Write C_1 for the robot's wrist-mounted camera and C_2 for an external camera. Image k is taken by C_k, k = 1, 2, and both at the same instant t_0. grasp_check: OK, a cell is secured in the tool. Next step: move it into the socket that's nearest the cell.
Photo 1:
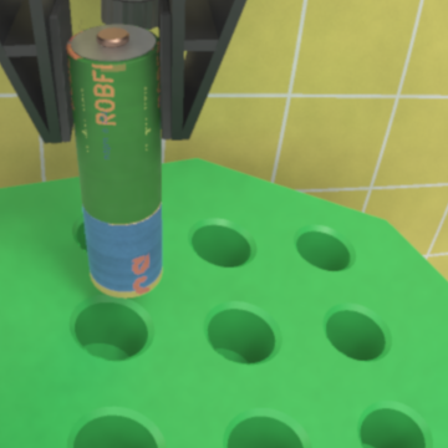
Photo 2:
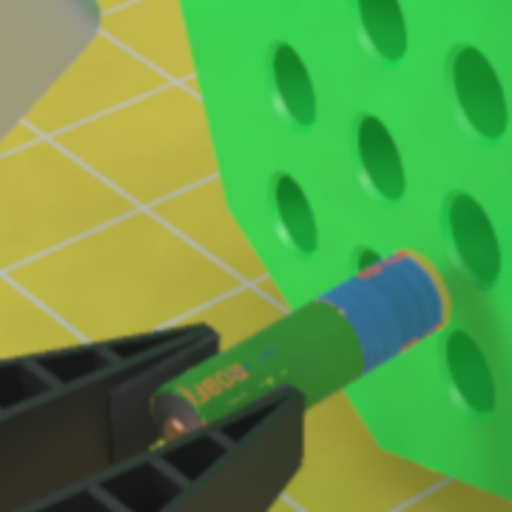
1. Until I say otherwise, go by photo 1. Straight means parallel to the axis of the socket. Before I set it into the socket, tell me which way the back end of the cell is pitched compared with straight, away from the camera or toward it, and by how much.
Toward the camera by 2°
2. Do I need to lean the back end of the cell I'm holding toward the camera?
No.
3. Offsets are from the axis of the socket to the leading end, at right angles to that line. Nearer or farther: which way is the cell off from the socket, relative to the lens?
Farther
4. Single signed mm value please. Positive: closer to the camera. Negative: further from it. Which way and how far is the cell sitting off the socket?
-7.8
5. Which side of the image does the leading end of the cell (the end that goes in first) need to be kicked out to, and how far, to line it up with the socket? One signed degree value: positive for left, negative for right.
11°
